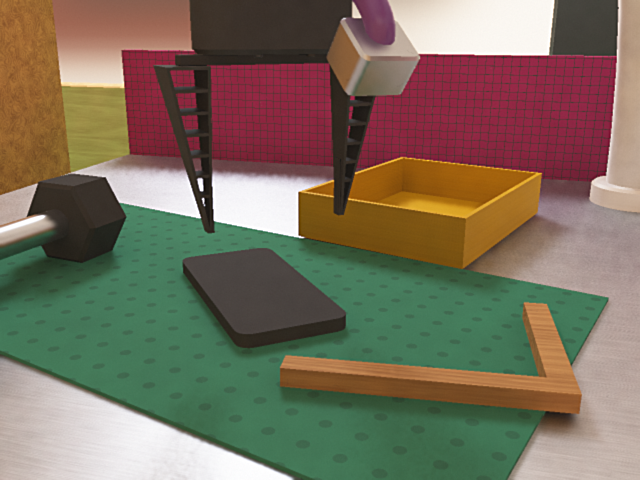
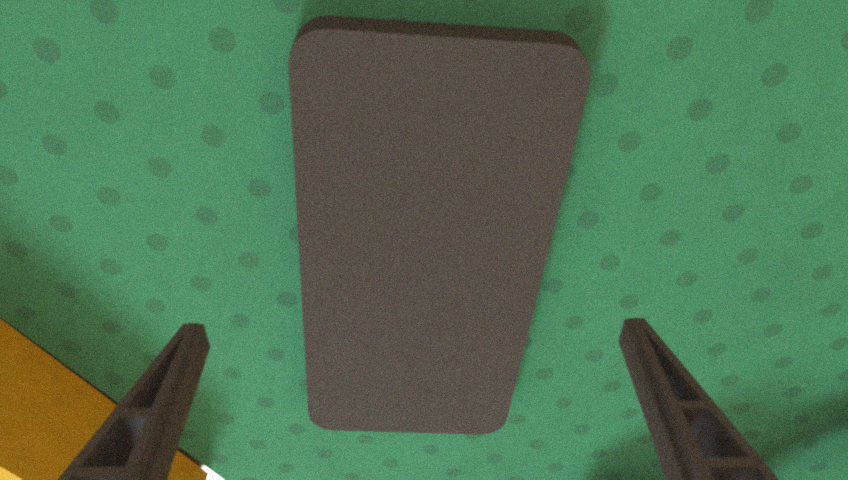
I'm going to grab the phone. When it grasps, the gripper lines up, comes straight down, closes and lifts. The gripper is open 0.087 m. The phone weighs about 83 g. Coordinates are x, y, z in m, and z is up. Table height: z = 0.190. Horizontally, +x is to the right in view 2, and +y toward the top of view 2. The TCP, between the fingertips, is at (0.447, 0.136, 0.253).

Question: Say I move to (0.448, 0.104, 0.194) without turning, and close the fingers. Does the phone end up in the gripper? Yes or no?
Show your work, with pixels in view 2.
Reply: Open fingertips: (274, 269) and (553, 266)
Their height above the table: 0.004 m
Way in: clear.
The fingers overlap it by 0.005 m from their tips.
Width at the pads: 0.073 m
Once gripped, the pads press on it head-on.
Weight: about 83 g
Center of mass: (421, 271), 0.003 m horizontally from the middle of where it's gripped
The pads can hold that.
Answer: Yes

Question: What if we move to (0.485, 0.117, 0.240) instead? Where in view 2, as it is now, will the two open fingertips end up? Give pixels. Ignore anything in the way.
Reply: (392, 347) and (746, 343)

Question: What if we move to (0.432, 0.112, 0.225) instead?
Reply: (194, 320) and (521, 316)

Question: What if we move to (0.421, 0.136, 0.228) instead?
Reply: (122, 259) and (485, 255)

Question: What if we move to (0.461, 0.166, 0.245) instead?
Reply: (255, 194) and (707, 190)

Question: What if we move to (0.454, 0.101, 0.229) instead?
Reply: (279, 359) and (598, 355)

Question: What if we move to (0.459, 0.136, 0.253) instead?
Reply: (264, 334) and (676, 329)

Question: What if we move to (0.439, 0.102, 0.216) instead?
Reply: (231, 324) and (535, 320)

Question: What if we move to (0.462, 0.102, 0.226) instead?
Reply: (311, 347) and (626, 344)
